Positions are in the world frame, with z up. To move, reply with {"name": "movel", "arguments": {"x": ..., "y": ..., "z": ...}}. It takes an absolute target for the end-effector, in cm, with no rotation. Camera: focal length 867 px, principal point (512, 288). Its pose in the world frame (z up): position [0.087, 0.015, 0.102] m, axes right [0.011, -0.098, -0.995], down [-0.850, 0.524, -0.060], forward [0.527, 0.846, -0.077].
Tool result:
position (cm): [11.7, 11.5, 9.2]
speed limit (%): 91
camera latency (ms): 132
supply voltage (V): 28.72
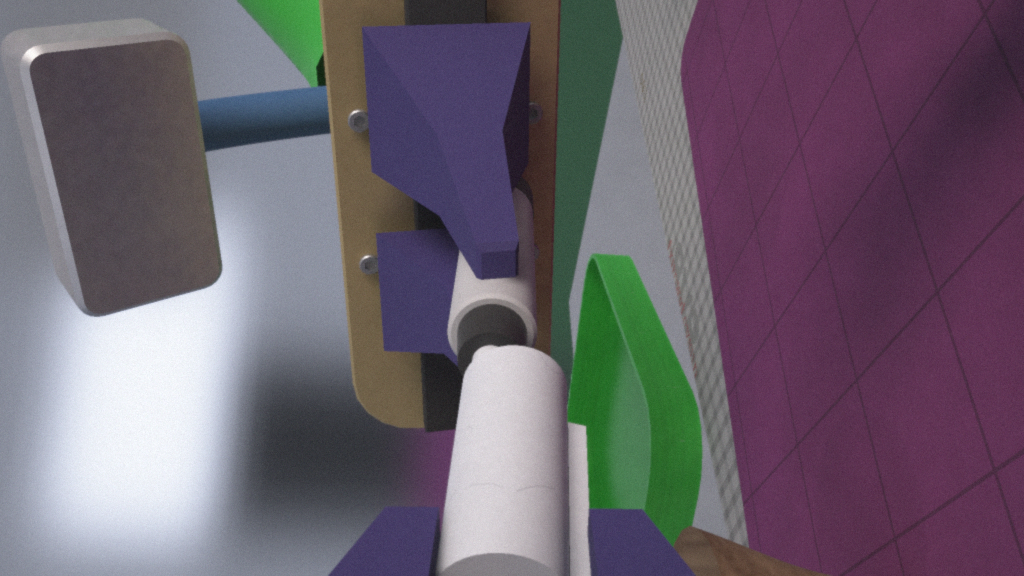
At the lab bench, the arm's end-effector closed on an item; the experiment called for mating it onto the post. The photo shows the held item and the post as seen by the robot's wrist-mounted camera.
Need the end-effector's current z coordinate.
9.2 cm
